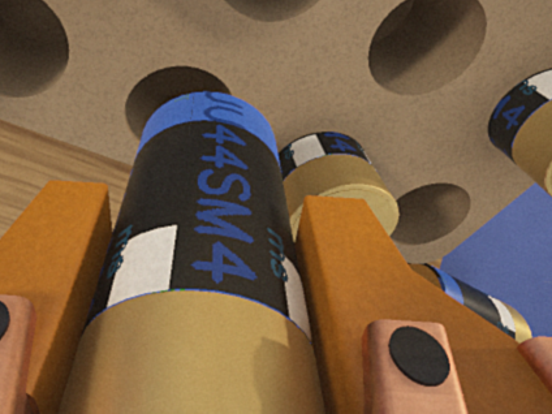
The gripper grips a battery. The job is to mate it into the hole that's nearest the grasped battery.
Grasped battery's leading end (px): [208, 149]
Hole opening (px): [180, 115]
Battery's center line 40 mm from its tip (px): [195, 369]
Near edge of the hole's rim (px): [175, 66]
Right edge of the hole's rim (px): [235, 111]
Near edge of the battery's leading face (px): [204, 90]
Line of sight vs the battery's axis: 37°
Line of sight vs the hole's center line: 34°
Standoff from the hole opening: 19 mm
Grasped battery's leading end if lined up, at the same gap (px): [182, 167]
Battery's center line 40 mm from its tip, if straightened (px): [236, 374]
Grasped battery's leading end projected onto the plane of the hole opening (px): [201, 99]

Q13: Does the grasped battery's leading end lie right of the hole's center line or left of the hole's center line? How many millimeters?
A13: Right, 5 mm

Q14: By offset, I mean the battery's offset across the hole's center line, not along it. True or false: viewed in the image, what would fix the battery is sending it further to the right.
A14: False

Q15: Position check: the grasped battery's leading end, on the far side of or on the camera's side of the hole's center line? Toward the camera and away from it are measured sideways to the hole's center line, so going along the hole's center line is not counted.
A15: Camera's side

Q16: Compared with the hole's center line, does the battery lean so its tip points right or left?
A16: Right

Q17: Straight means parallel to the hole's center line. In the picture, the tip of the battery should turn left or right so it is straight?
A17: left

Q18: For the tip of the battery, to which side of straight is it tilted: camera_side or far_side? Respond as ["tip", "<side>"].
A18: ["tip", "far_side"]
